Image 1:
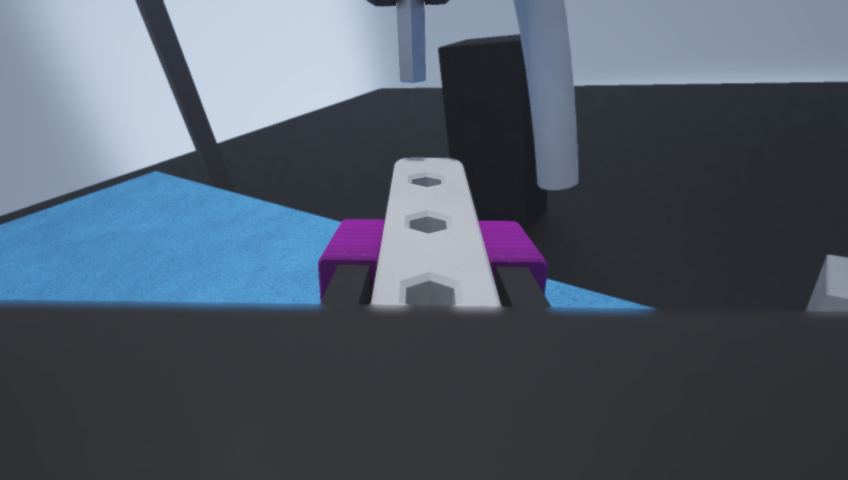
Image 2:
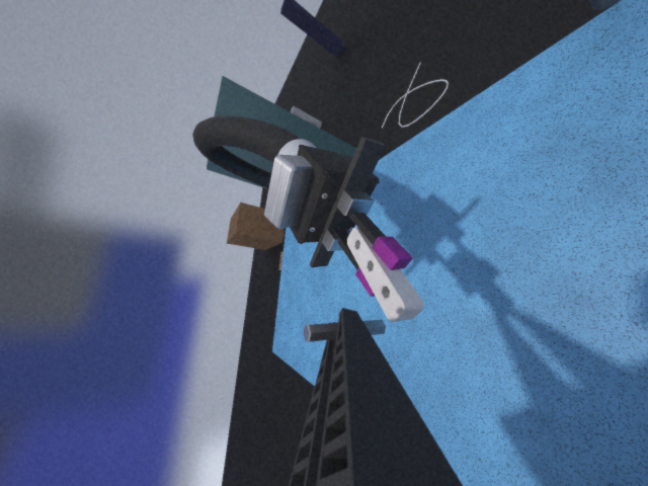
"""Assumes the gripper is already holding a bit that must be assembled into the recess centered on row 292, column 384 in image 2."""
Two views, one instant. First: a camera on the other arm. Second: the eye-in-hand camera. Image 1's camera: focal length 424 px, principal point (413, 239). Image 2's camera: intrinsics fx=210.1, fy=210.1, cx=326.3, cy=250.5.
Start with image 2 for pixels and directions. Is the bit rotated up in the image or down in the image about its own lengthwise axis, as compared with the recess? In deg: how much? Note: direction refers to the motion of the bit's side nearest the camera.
Up, 2°
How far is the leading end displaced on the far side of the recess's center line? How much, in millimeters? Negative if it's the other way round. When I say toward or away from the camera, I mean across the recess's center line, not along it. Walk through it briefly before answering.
Image 2: leading end at (381, 326), recess at (384, 292)
Image 1: leading end at (412, 80), recess at (426, 179)
Let g be the gap along the axis, d the offset away from image 2's camera, and s the offset downward in image 2
s ≈ 18.2 mm
In image 2 it looks 3.3 mm out along the axis: 0.75 g + 0.66 d - 0.06 s = 3.3
In image 1 it looks 25.4 mm out along the axis: 0.94 g - 0.17 d + 0.3 s = 25.4
Solving: g = 18.6 mm, d = -14.5 mm
=> -14.5
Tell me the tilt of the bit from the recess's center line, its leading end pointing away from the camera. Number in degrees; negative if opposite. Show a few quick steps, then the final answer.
If it were straight, the bit would be seen about 51° from end-on
It's seen about 49° from end-on
Its rear end leans 51 - 49 = 2° closer to the camera, so its leading end points farther from the camera
=> 2
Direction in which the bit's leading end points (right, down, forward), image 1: [0.03, 0.87, 0.50]
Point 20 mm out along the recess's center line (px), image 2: (358, 293)
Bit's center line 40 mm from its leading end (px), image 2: (307, 333)
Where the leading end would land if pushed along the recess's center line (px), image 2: (408, 322)
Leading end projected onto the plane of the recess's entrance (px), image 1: (412, 150)
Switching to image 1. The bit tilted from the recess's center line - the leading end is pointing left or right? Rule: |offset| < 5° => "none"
none
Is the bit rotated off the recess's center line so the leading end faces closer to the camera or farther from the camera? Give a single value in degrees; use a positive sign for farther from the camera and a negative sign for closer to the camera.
1
